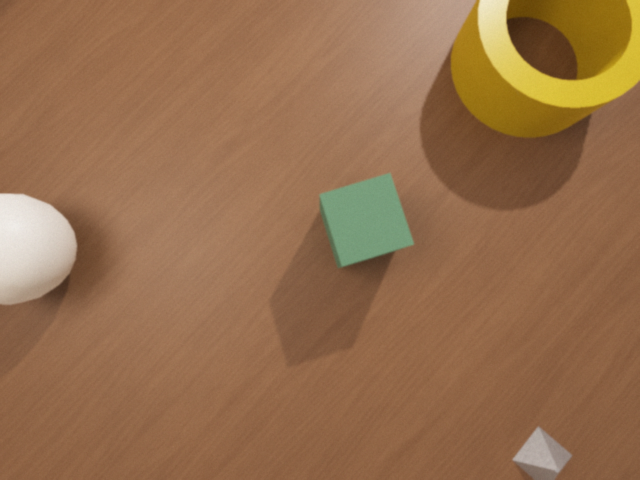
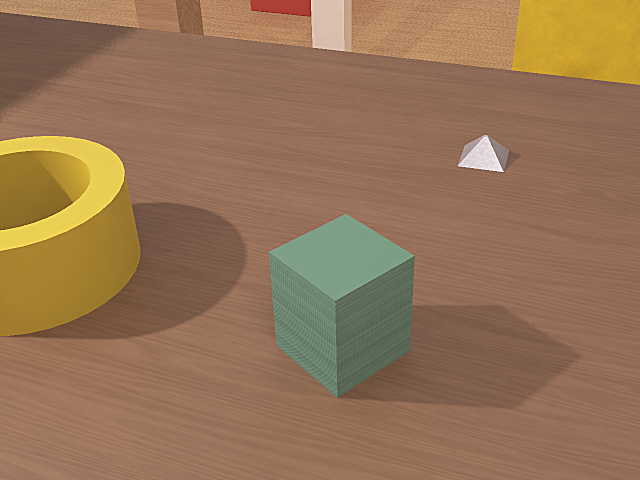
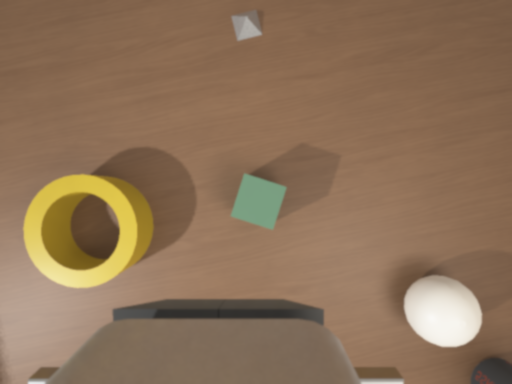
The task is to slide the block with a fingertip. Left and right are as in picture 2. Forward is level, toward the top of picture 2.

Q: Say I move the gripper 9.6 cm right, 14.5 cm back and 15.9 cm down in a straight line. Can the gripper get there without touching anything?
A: Yes.
